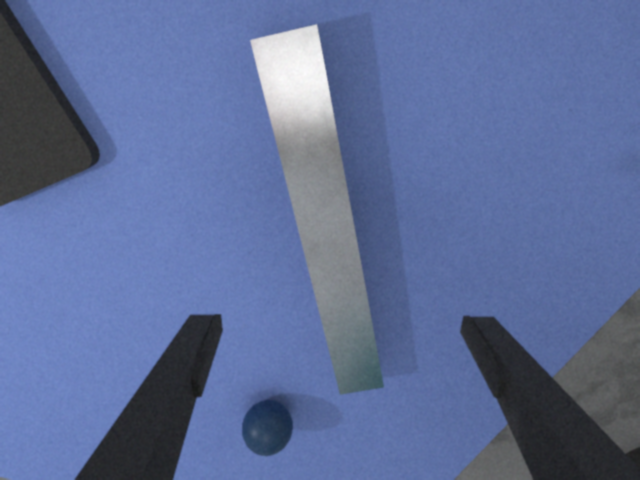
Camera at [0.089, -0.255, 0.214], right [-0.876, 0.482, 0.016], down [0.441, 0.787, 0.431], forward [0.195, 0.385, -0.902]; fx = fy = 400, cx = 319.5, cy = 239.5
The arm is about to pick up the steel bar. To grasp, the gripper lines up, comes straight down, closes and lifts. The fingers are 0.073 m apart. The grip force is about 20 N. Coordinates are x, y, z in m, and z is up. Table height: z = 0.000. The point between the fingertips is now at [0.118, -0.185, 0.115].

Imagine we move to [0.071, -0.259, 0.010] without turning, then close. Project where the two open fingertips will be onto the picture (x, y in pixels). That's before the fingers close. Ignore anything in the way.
[262, 17] and [424, 21]

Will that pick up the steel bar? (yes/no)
no
